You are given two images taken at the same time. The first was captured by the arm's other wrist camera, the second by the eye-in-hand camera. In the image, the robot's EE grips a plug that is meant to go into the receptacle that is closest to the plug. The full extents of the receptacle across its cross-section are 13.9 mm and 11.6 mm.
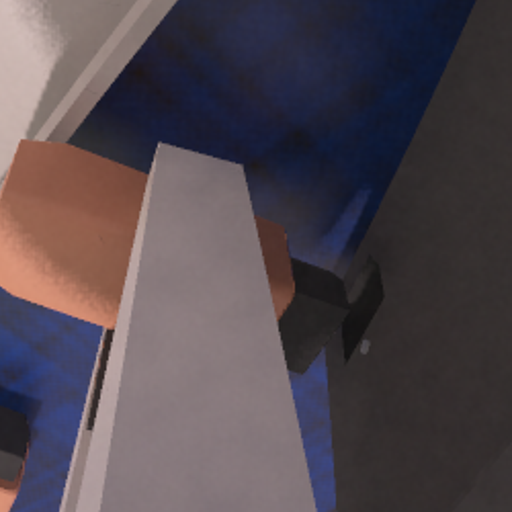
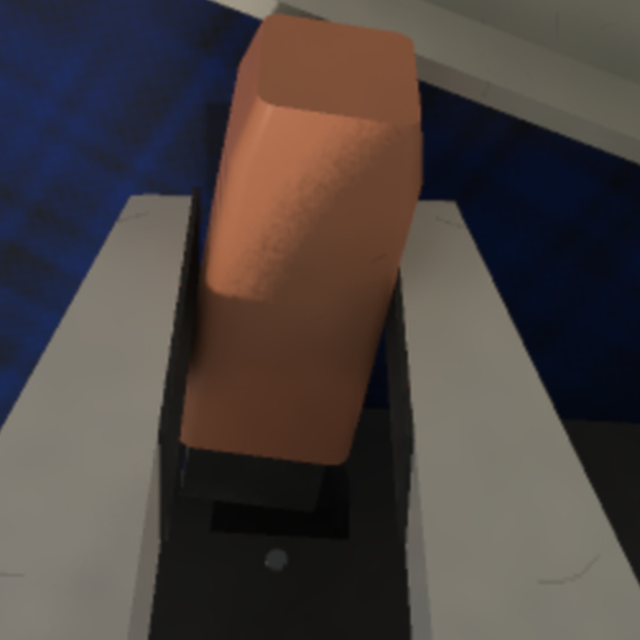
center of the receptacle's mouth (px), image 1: (360, 304)
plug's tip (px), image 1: (322, 318)
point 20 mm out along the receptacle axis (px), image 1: (227, 272)
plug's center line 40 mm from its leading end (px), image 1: (58, 225)
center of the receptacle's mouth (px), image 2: (283, 486)
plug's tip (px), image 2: (249, 457)
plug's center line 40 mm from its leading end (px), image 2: (321, 145)
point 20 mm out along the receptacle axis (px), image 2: (287, 333)
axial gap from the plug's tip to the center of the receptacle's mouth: 4.6 mm
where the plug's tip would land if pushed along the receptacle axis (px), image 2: (249, 491)
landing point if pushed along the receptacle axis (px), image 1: (351, 325)
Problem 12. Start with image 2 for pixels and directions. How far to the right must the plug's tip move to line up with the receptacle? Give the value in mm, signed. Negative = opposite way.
+3.5
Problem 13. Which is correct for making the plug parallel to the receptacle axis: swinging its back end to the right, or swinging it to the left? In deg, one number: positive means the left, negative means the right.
+8.6
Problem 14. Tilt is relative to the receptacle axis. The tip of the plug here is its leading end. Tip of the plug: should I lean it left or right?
Right.
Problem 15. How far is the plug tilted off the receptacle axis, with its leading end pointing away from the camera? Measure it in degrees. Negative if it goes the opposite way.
+3.3
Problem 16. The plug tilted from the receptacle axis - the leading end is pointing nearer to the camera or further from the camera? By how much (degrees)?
further, 3.3°
